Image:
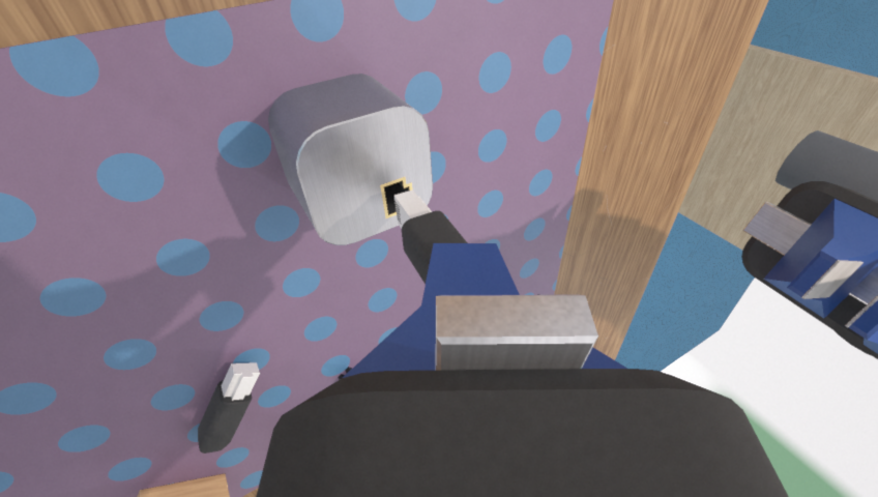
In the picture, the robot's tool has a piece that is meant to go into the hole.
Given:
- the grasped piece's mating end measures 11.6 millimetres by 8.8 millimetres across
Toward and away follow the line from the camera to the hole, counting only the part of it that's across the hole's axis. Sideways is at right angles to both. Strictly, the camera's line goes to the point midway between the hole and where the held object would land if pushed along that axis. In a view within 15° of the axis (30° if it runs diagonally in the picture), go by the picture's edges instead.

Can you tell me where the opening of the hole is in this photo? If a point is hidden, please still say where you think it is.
[395, 198]
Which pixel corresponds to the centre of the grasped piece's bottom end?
[404, 206]
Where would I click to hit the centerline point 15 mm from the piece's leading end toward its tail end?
[423, 231]
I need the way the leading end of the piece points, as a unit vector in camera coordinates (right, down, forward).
[-0.44, -0.60, 0.67]
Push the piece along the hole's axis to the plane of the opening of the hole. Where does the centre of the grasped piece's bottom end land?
[393, 194]
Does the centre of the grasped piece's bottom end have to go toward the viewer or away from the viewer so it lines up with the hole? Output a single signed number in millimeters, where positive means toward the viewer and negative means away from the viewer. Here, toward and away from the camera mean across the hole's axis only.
-1.9
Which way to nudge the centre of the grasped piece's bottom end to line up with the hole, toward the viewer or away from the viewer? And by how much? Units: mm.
1.9 mm away
